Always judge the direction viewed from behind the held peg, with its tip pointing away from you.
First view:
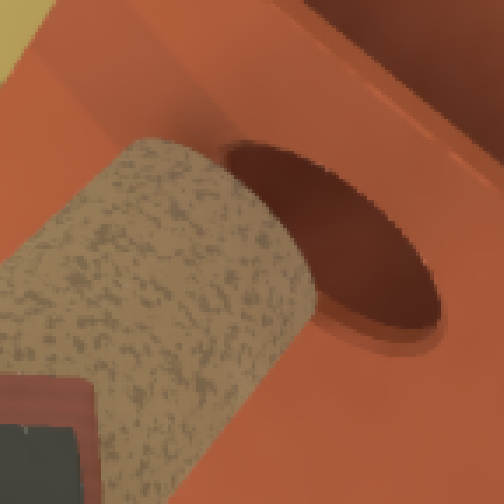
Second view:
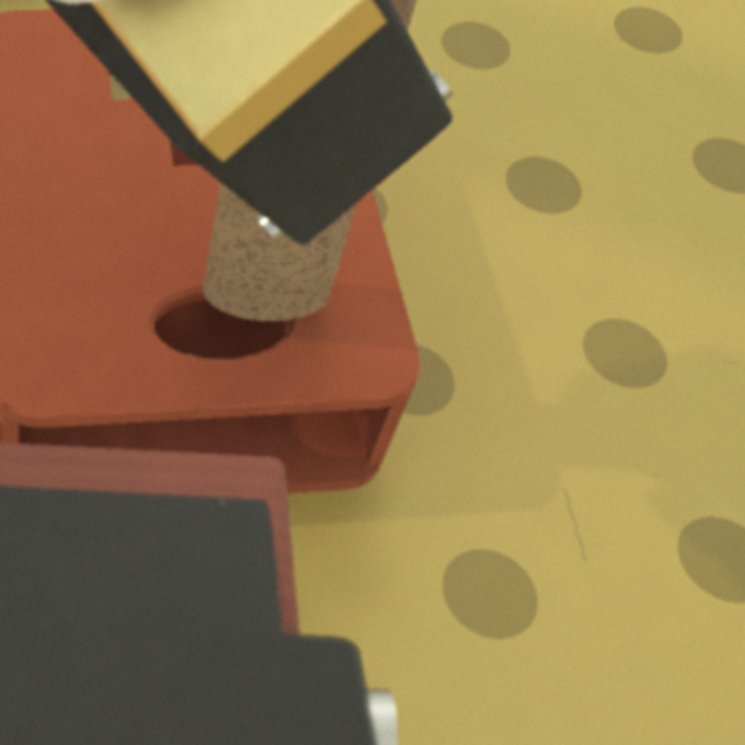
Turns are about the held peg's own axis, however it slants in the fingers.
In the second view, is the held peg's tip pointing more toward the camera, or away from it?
Away

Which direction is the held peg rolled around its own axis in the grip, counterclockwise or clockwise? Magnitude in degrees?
Clockwise, 27 degrees
